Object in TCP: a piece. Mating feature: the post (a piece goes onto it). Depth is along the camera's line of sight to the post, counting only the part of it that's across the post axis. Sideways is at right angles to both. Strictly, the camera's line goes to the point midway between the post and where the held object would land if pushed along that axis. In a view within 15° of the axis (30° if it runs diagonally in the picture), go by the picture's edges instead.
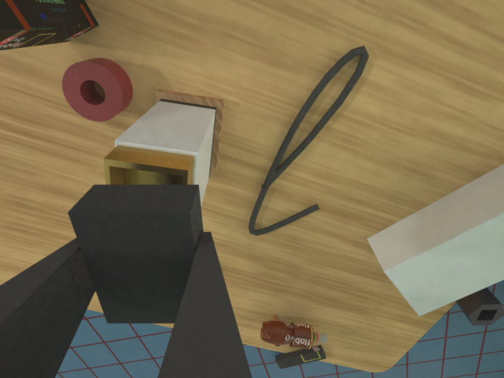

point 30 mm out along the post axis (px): [117, 268]
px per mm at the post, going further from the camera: 2.0

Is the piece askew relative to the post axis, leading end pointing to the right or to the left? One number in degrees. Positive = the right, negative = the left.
0

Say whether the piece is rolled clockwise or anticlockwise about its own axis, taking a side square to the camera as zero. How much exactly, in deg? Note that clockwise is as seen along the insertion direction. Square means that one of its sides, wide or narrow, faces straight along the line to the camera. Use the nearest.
26° anticlockwise
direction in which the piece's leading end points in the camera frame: [0.00, -0.49, 0.87]
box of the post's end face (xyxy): [103, 158, 188, 259]

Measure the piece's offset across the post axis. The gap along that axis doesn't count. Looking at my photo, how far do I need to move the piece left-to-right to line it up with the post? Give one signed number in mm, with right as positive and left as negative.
-8 mm

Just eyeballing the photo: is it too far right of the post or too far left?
It's too far right.
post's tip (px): [146, 213]
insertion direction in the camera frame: [0.00, -0.49, 0.87]
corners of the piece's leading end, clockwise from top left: [94, 184], [199, 184], [209, 287], [124, 287]

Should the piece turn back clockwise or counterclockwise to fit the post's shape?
clockwise
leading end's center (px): [157, 241]
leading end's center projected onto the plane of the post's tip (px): [166, 220]

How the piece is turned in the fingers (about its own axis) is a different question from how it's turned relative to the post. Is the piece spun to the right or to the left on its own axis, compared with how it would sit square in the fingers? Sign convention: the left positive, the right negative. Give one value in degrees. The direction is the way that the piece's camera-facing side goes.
0
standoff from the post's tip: 0.013 m
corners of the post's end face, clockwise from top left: [103, 158], [188, 170], [182, 259], [111, 251]
